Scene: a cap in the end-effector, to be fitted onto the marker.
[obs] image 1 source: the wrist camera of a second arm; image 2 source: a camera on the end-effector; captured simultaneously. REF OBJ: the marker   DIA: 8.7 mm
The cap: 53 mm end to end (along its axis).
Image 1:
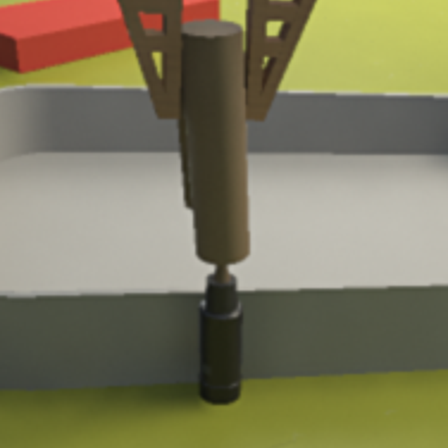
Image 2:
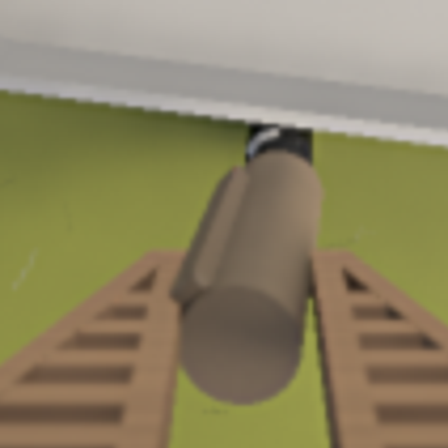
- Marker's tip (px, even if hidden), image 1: (221, 260)
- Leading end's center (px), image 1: (223, 253)
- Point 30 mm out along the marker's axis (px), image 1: (223, 143)
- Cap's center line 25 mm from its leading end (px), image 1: (217, 155)
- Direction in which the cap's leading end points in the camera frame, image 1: [-0.03, 0.79, 0.61]
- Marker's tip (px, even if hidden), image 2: (277, 186)
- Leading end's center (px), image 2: (278, 194)
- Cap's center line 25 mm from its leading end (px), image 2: (263, 252)
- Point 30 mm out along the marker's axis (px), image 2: (272, 257)
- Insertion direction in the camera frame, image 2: [0.04, -0.23, 0.97]
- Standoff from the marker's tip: 0.002 m
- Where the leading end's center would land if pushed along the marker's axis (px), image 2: (278, 189)
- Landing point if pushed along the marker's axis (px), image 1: (222, 261)
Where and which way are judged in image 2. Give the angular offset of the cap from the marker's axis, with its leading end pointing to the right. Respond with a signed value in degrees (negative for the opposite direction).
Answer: 3
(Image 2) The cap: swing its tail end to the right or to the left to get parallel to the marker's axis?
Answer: Right
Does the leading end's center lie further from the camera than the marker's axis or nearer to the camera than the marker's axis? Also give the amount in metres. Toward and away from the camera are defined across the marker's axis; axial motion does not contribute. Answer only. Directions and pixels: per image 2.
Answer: 0.000 m
